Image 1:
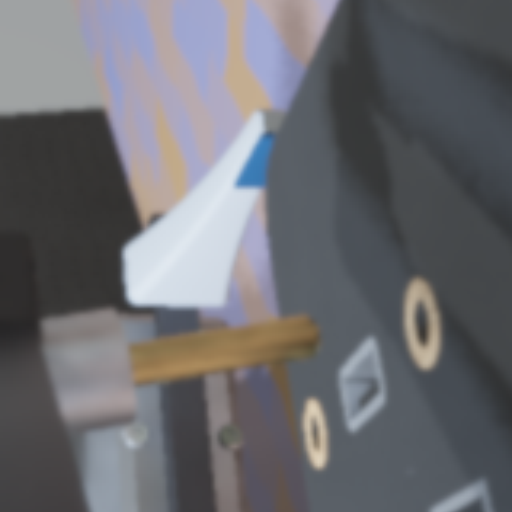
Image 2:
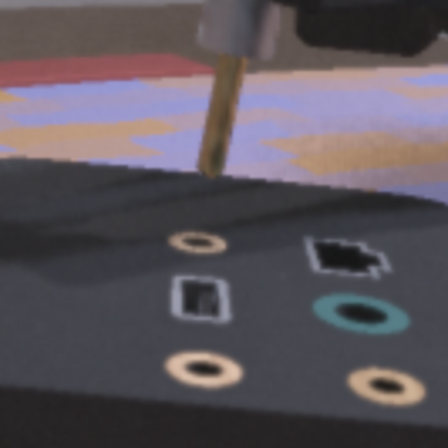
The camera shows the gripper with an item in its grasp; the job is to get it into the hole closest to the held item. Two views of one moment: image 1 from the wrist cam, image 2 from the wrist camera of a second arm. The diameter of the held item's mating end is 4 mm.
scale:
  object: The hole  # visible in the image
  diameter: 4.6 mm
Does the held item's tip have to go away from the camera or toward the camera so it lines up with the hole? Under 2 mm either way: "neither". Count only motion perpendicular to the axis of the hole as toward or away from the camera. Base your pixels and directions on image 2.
neither
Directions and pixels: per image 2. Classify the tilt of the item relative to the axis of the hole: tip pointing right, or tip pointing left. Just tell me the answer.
Left
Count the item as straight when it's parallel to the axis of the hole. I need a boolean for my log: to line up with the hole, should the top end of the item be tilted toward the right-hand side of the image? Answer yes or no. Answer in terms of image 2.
no
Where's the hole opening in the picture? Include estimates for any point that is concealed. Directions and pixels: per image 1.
(422, 323)
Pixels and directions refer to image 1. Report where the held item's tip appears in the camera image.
(315, 335)
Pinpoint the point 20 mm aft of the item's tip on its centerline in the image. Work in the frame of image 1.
(100, 370)
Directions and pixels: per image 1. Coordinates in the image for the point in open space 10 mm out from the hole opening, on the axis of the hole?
(313, 331)
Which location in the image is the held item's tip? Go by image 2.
(209, 174)
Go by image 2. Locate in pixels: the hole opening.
(197, 242)
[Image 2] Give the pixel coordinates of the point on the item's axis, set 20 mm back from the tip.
(237, 35)
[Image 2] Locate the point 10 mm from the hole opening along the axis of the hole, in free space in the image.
(205, 175)
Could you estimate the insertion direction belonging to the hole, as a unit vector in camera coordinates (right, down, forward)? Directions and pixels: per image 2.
[-0.06, 0.92, 0.40]
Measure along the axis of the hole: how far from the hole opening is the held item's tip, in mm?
10.1 mm
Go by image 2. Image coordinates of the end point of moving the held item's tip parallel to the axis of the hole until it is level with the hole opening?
(201, 241)
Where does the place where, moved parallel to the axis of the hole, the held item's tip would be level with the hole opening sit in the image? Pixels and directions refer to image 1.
(425, 327)
